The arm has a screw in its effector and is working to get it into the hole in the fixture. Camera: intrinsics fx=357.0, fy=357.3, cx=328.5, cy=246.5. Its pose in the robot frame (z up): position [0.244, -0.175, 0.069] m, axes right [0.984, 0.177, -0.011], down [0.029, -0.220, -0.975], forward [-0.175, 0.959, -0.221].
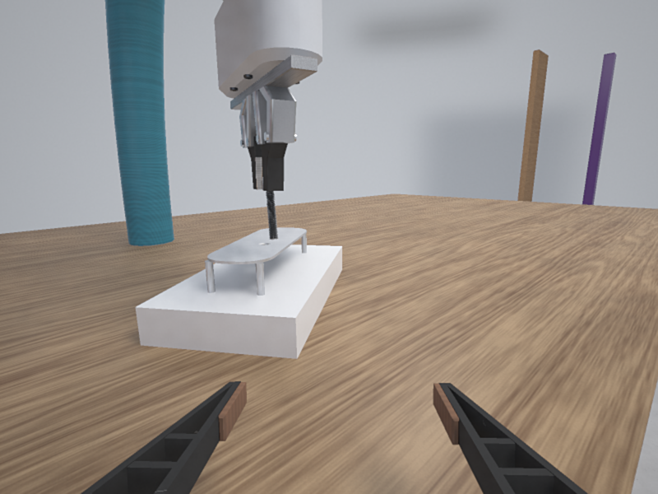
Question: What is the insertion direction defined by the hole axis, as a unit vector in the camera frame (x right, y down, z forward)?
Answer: [0.01, 0.98, 0.22]
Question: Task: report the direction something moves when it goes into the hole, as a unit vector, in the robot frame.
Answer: [0.00, 0.00, -1.00]
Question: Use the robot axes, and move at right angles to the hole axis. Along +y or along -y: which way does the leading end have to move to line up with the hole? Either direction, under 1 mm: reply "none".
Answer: +y
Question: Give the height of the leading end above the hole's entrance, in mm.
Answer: 11 mm
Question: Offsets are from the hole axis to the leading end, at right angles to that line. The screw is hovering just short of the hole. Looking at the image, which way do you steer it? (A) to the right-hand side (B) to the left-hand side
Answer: B
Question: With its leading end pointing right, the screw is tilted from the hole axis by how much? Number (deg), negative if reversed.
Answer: 2
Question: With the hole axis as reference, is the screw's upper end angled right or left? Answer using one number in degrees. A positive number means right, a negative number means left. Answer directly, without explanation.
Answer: -2
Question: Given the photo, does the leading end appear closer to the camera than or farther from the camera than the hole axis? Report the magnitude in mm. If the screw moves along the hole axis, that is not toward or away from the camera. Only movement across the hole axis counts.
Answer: Unclear from this view: probably between 45 mm closer and 29 mm closer. A closer look or another angle would help.
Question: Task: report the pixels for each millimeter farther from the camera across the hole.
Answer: 0.3
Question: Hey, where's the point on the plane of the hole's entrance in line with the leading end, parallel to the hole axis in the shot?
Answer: (274, 255)
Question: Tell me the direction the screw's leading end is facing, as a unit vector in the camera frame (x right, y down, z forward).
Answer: [0.05, 0.97, 0.23]
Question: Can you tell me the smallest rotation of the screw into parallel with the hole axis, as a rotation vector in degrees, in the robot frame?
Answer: [-1, 2, 0]
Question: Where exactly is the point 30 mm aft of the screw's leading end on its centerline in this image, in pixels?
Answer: (270, 192)
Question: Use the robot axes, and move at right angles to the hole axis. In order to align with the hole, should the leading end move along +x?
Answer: no
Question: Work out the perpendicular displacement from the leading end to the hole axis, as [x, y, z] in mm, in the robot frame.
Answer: [-19.7, 34.7, 0.0]
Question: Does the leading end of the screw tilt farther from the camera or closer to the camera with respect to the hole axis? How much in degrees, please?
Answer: Unclear from this view: probably between 19 degrees closer and 10 degrees farther. I'd look again from closer, or from another side.
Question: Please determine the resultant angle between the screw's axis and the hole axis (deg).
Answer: 2 degrees
